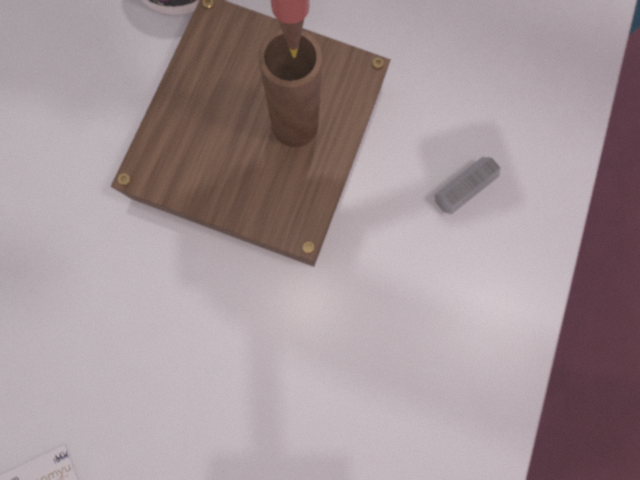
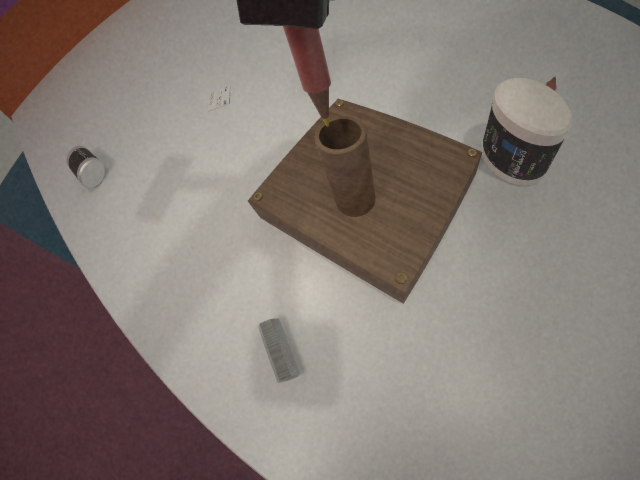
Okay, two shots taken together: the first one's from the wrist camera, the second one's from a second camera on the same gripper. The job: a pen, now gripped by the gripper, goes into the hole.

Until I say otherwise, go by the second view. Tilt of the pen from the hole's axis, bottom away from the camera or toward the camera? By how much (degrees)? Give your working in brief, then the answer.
Bottom at (327,125)
30 mm back along its center line: (312,68)
If it were straight, that would be at (310,68)
The difference has a component of 0.3 px away from the camera
At about 1.44 px/mm, that's 0.3 / 1.44 = 0.2 mm
Its top leans asin(0.2 / 30) = 0° that way
Answer: 0°
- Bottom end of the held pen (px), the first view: (294,56)
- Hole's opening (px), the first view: (290,56)
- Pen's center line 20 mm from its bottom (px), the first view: (291,12)
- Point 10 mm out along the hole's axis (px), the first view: (289,38)
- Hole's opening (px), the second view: (339,133)
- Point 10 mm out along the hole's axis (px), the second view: (335,117)
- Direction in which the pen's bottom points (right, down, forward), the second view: [0.20, 0.43, 0.88]
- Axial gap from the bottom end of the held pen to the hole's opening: 6.1 mm
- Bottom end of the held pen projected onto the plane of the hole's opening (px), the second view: (330,135)
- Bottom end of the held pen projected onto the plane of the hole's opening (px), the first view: (294,66)
